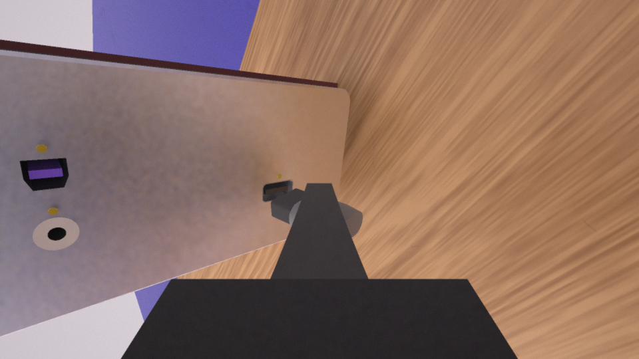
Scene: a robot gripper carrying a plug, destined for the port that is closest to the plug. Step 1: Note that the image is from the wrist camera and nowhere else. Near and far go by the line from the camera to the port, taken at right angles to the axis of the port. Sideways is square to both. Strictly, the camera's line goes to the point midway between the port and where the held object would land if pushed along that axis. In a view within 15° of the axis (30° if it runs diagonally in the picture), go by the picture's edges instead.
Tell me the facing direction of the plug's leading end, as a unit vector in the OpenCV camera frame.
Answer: [-0.78, -0.25, 0.57]
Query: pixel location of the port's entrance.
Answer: (278, 190)
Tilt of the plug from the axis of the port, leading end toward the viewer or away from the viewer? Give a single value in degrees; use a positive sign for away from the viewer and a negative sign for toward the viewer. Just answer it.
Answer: -7
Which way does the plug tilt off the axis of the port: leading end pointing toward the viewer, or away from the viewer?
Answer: toward
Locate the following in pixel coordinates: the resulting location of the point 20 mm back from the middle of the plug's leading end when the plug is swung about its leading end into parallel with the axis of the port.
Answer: (319, 220)
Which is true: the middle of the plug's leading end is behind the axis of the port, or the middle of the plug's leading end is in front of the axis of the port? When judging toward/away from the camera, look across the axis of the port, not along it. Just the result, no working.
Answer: in front
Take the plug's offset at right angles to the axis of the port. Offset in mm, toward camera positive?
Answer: 5 mm
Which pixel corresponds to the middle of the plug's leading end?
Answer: (284, 201)
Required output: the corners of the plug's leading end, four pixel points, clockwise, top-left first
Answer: (269, 200), (297, 187), (297, 202), (271, 217)
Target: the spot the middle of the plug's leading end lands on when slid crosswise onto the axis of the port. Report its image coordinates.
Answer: (296, 199)
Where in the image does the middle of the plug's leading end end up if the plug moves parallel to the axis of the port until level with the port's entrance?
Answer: (267, 192)
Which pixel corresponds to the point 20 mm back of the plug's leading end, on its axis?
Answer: (324, 217)
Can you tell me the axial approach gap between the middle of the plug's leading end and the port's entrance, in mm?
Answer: 12
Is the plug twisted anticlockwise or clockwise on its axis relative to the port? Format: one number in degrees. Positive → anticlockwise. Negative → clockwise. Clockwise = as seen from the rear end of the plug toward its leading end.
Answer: 9
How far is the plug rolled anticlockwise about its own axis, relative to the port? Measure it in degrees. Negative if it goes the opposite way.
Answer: 9
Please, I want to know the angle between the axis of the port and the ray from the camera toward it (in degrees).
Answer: 42
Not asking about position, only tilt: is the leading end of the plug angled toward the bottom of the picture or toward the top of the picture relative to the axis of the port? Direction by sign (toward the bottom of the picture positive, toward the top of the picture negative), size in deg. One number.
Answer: 5
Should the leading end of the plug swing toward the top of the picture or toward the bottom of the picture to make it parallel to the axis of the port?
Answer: up
